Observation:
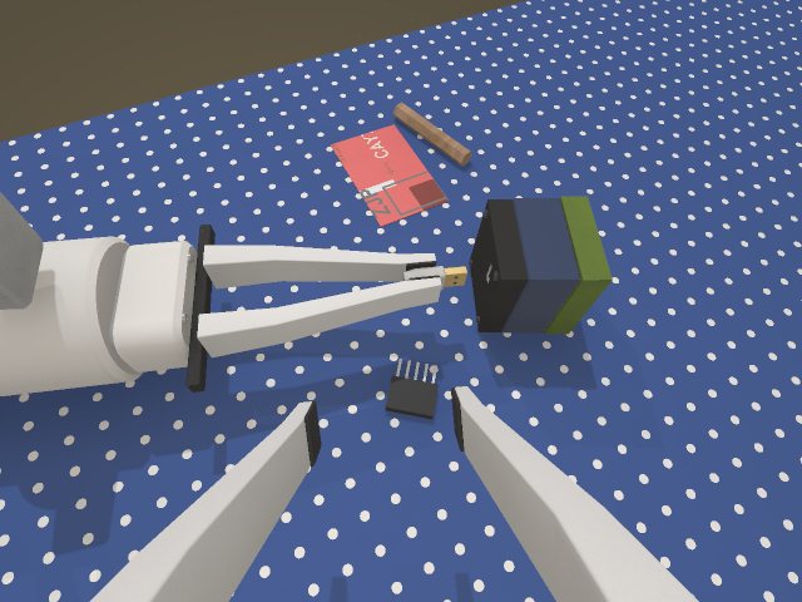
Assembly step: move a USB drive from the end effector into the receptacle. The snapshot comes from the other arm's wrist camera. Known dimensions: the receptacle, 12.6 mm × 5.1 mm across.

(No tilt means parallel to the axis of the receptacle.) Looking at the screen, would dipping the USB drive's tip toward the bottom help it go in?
Yes
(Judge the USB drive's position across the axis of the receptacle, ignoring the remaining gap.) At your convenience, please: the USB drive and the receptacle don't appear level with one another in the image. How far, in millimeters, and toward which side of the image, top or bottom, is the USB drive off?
Toward the bottom, 1.2 mm
